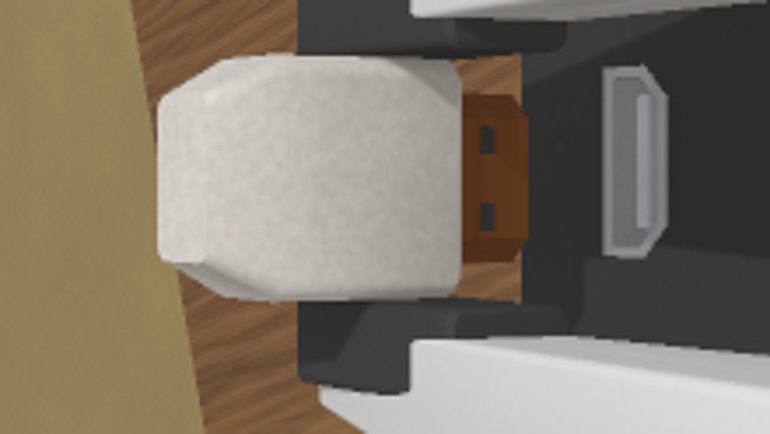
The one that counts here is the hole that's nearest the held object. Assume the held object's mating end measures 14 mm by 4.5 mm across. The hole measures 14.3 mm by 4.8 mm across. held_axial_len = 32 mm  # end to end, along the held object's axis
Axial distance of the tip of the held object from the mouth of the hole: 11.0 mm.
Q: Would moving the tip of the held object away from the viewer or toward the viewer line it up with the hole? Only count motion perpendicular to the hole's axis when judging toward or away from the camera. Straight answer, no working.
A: Toward
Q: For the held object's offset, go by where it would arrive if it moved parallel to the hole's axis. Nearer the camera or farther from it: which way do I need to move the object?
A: Nearer the camera.
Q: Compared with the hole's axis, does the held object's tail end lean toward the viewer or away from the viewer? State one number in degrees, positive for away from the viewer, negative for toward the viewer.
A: -1.6
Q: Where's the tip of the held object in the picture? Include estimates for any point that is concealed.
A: (510, 178)
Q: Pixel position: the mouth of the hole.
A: (635, 161)
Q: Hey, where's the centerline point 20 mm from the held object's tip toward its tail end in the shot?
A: (308, 178)
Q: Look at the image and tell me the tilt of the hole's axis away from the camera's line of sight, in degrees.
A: 45.2
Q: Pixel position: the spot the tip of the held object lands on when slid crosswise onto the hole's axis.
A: (527, 161)
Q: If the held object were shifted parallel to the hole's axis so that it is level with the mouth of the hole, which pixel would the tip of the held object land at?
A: (617, 178)
